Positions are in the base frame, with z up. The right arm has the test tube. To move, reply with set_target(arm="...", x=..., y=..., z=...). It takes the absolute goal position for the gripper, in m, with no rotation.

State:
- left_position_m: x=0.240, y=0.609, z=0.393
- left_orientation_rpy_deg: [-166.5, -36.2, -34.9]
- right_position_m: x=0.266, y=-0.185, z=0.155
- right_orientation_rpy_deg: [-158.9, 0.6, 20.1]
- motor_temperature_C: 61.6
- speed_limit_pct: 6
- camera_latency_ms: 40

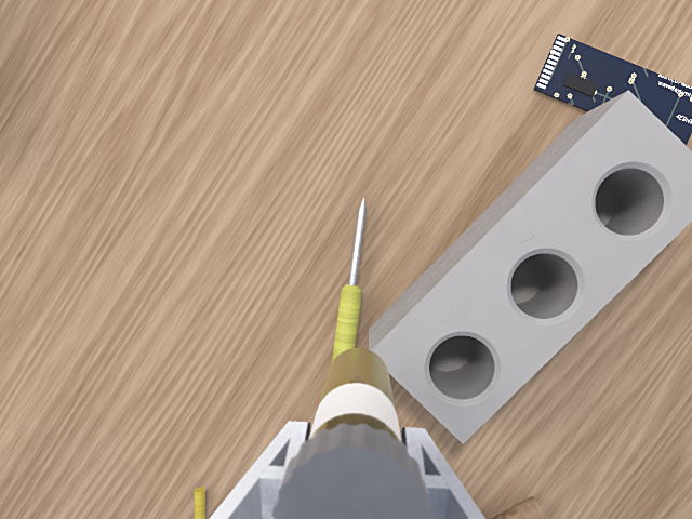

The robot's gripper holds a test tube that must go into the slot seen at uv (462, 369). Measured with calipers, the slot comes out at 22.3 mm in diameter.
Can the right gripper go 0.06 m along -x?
set_target(arm="right", x=0.206, y=-0.185, z=0.155)
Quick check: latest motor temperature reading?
61.6 C
